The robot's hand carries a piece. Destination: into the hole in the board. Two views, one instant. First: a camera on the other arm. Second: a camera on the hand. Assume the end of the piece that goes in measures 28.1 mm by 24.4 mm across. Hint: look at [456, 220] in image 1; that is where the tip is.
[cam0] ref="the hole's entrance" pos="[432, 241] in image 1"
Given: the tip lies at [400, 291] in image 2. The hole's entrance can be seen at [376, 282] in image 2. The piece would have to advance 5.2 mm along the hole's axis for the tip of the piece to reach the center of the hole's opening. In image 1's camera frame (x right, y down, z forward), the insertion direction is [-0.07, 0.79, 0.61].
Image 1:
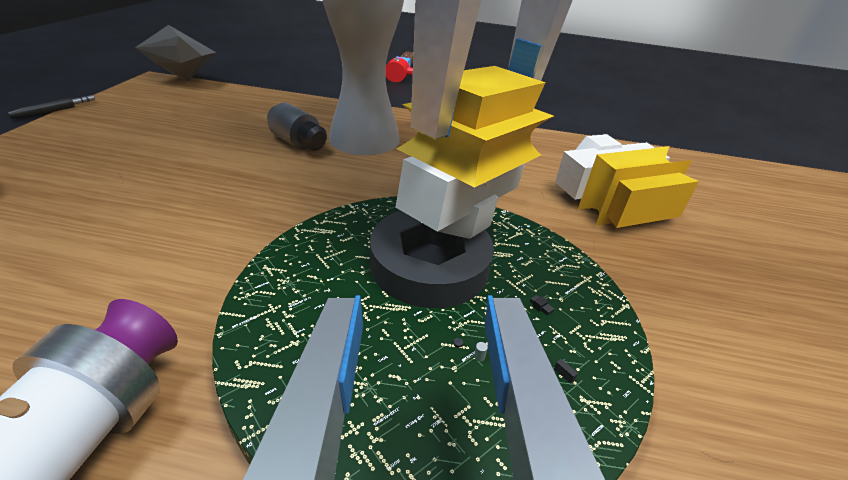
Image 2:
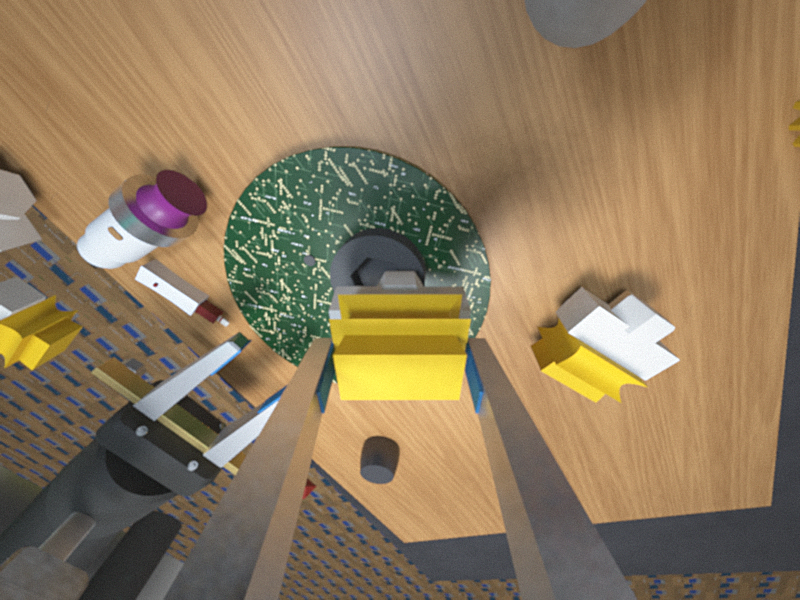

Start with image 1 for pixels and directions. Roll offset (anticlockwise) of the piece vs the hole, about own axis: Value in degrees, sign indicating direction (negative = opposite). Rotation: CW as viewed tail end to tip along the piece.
+11.8
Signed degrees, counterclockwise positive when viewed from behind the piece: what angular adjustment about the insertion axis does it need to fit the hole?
-11.8
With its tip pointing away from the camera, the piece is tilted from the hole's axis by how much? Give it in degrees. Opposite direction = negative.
-4.3
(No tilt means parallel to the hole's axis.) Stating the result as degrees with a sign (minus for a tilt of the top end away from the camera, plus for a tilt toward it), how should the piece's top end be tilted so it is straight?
+4.3°
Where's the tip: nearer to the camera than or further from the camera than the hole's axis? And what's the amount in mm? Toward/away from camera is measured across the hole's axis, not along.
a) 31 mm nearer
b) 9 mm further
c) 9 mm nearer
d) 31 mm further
b
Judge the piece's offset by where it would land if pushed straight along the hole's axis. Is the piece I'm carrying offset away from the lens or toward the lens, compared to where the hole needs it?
It's offset away from the lens.
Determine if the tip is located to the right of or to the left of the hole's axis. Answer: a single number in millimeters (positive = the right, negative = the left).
+9
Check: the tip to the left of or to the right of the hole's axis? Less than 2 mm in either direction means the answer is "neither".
Right
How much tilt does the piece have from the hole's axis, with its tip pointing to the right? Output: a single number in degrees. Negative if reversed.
-4.5
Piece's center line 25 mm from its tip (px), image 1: [469, 165]
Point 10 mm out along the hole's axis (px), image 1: [434, 221]
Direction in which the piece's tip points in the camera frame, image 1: [-0.16, 0.82, 0.55]
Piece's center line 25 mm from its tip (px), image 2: [400, 321]
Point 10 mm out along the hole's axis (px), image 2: [373, 291]
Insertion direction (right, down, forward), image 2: [0.11, -0.52, 0.85]
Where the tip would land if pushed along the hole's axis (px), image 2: [401, 286]
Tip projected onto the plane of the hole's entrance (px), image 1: [455, 230]
